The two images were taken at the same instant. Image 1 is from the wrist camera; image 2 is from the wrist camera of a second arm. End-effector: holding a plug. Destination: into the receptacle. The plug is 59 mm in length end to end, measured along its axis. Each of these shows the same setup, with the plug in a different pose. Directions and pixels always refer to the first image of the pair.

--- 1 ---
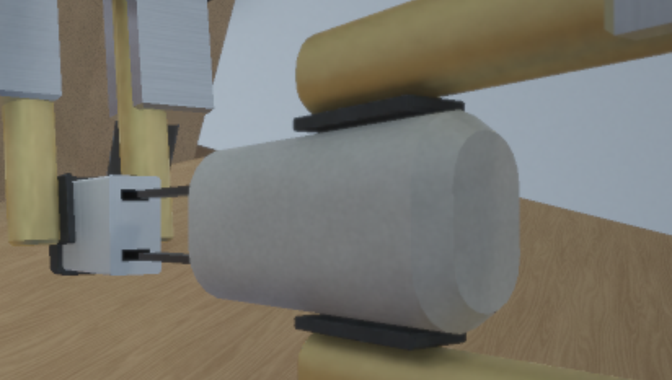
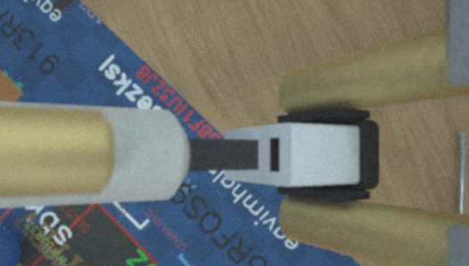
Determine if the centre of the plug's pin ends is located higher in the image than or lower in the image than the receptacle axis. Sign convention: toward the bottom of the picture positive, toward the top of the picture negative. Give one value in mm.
0
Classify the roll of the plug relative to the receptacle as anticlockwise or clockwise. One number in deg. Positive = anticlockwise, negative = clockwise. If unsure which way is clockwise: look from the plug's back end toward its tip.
0
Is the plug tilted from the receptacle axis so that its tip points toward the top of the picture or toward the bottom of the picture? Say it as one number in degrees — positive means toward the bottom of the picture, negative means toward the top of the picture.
0
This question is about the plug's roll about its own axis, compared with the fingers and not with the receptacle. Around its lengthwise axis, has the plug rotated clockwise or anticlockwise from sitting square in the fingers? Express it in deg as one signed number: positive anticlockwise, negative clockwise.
0
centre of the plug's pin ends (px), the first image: (149, 225)

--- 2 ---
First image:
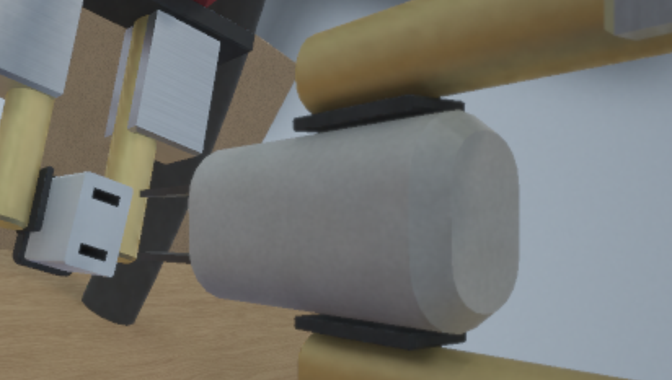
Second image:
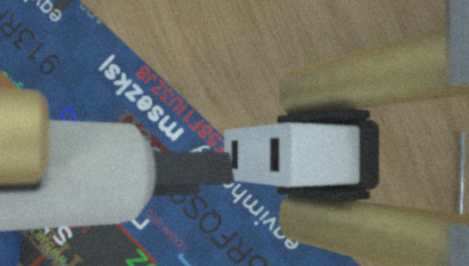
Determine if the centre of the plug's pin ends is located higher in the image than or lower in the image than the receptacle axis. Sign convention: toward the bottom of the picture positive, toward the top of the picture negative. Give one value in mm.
0
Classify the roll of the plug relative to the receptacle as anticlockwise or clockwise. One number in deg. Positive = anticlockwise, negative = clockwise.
16
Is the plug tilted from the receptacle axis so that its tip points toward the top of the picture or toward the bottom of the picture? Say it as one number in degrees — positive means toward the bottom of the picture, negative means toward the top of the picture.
0
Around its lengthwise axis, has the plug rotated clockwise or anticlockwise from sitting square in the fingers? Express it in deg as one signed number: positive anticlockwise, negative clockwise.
0
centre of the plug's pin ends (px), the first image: (151, 224)

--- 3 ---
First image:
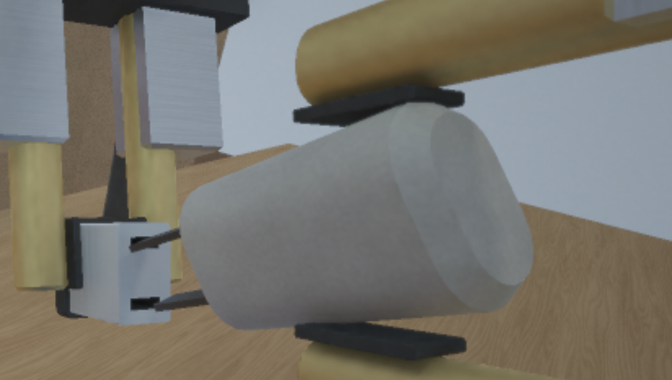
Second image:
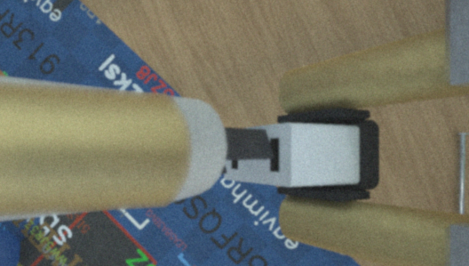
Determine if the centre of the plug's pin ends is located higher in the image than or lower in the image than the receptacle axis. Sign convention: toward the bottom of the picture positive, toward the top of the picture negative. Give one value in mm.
0
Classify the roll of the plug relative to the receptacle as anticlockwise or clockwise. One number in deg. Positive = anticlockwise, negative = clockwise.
18
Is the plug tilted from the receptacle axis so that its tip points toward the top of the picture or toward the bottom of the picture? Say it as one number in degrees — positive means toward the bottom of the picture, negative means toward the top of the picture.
13
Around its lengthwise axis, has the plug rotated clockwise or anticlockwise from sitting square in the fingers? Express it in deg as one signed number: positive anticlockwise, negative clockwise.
18
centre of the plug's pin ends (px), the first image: (152, 274)

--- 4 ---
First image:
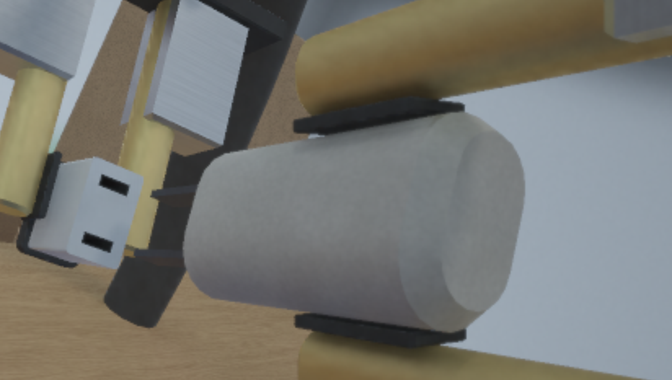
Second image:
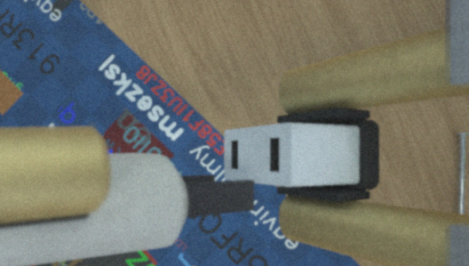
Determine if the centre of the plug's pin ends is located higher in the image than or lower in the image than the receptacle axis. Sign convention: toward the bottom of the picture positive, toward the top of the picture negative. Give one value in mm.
3
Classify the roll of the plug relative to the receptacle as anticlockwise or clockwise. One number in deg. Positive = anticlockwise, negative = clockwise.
-2
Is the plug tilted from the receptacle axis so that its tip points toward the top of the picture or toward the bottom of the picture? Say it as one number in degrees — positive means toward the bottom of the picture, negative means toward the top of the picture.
2
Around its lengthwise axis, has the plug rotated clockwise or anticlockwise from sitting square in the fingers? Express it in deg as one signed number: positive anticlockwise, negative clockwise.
-20
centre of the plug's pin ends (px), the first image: (153, 227)

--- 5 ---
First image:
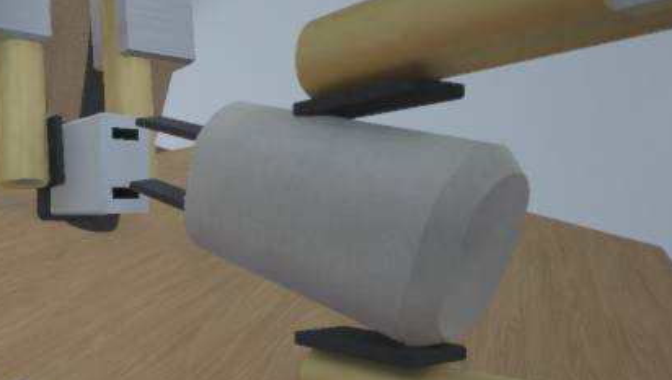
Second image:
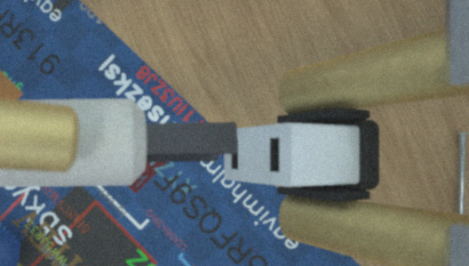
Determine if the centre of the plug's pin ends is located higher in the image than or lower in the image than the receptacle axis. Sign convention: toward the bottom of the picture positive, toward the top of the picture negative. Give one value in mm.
-2
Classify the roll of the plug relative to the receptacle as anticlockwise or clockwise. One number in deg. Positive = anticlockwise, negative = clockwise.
8
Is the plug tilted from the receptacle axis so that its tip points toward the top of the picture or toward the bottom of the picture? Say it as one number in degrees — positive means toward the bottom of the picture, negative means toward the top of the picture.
-19
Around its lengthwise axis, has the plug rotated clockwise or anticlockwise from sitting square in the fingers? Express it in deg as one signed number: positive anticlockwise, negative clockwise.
8
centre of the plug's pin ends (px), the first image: (143, 152)

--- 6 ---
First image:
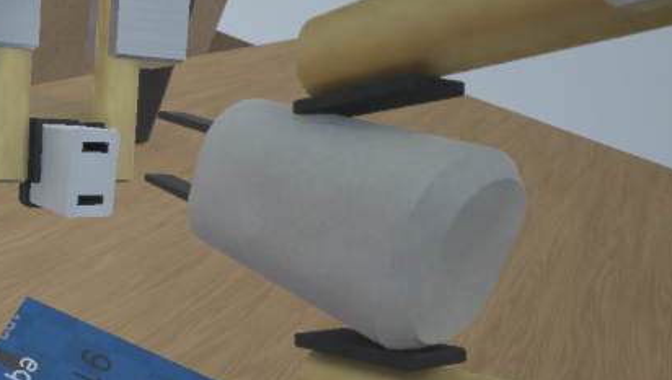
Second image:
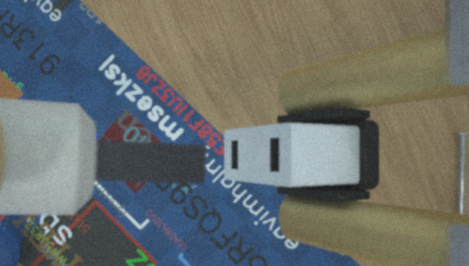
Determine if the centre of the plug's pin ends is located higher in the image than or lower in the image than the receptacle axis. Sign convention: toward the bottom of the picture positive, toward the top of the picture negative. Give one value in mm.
-9
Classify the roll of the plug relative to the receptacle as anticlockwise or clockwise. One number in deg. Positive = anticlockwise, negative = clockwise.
-1
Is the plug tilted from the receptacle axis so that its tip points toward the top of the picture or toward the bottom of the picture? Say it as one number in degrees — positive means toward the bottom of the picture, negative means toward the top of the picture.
-8
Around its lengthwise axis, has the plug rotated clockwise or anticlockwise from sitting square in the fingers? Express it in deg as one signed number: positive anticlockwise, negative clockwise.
-1
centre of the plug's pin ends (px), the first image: (163, 146)
